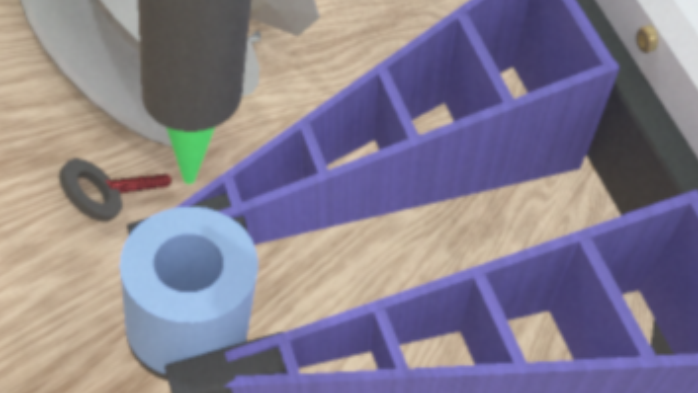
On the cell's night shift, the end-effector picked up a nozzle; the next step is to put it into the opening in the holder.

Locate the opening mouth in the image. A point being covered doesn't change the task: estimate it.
[188, 262]
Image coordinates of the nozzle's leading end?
[189, 179]
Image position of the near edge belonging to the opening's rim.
[187, 292]
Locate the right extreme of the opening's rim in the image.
[223, 263]
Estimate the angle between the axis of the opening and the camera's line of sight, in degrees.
33°
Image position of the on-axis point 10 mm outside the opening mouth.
[189, 232]
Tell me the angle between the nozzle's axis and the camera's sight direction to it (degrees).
38°
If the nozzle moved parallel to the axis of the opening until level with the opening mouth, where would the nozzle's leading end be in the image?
[188, 208]
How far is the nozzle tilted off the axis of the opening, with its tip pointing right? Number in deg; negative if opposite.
0
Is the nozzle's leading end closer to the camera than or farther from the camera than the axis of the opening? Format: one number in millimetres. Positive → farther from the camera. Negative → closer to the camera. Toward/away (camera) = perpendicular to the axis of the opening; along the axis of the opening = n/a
+12.7
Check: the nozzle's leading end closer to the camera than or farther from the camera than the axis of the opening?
farther
